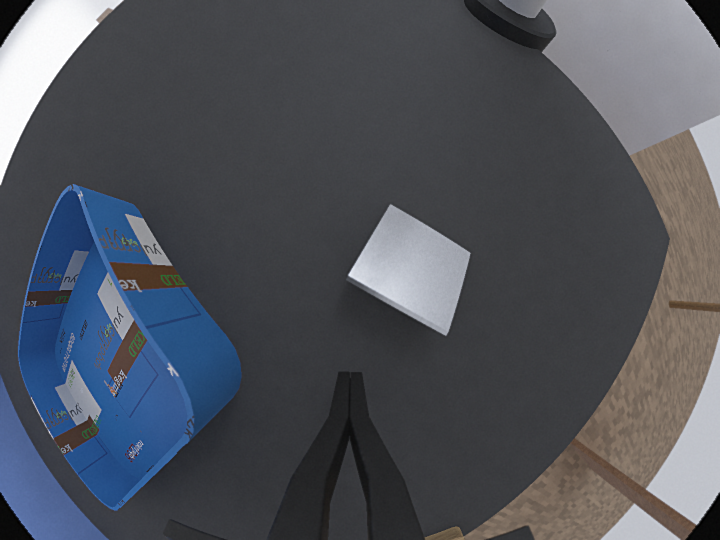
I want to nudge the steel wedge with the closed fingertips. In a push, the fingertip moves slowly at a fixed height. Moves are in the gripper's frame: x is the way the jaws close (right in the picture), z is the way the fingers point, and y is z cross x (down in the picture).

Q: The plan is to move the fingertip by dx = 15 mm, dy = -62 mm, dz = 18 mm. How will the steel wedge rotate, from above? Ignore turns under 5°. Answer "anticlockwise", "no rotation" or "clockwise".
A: clockwise

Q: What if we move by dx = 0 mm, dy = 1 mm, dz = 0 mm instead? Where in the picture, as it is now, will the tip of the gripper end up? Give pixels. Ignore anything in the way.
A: (350, 386)

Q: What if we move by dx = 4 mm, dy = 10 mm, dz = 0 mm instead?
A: (359, 400)

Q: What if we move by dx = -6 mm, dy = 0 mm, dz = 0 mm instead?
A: (337, 384)

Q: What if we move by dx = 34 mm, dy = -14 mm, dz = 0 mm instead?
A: (427, 358)

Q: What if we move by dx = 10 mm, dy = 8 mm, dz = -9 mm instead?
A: (372, 409)

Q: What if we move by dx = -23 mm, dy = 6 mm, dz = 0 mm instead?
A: (302, 393)
